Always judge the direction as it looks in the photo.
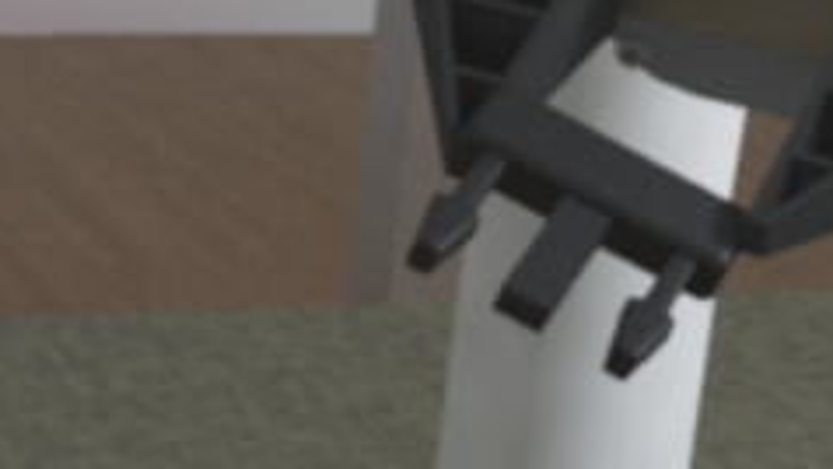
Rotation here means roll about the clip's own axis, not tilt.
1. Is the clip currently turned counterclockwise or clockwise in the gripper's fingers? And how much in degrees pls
clockwise, 15°
